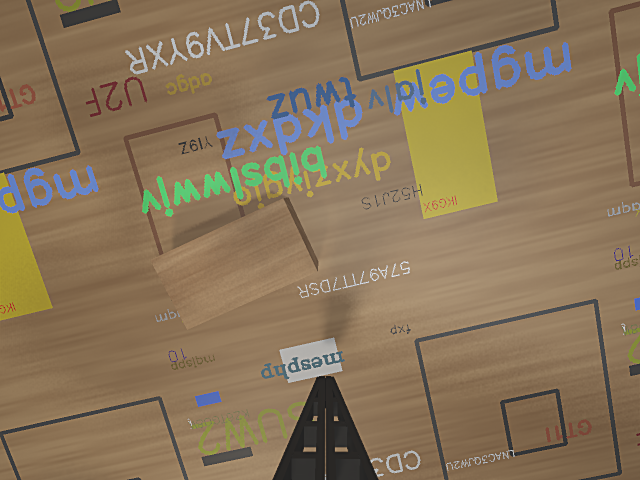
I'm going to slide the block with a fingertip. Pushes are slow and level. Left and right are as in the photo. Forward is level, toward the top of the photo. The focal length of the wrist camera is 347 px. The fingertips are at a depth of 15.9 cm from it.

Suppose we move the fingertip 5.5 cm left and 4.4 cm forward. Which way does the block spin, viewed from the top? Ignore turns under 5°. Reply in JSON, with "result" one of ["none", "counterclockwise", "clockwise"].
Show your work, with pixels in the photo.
The push goes from [325, 380] to [201, 285].
In the photo, it goes mostly left.
The center of mass is at [239, 260].
The push's line passes below the center of mass.
Pushing left, below the center of mass, turns it clockwise.
Answer: {"result": "clockwise"}

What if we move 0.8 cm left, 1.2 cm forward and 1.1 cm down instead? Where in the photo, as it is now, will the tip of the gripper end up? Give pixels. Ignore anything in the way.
[309, 344]

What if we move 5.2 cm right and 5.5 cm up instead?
[499, 479]
